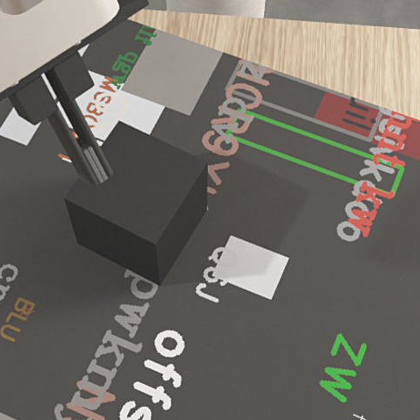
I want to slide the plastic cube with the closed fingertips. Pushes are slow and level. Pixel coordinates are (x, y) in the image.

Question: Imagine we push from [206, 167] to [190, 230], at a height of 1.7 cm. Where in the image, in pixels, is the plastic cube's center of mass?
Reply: [139, 204]

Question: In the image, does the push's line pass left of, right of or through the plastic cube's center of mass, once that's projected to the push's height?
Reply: Right of it

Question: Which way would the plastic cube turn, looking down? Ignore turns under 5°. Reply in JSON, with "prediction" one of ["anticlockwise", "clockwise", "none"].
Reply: {"prediction": "clockwise"}
